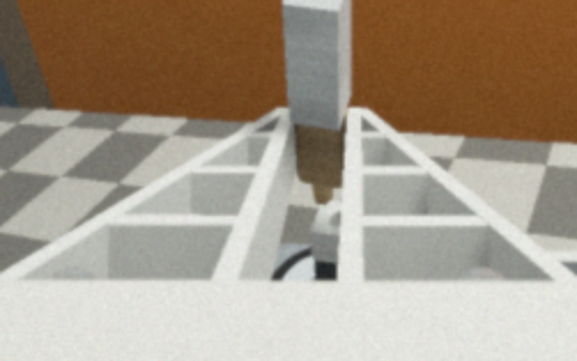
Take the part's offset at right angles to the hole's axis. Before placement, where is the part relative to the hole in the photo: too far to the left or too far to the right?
It's too far to the left.

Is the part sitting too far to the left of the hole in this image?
Yes

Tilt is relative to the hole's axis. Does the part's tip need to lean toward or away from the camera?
It needs to lean toward the camera.

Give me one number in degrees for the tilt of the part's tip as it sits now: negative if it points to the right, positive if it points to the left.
+3.4°

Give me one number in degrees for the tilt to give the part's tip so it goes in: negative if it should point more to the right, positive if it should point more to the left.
-3.4°

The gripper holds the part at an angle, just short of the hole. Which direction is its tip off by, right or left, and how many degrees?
Left, 3.4 degrees

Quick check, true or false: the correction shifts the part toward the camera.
False
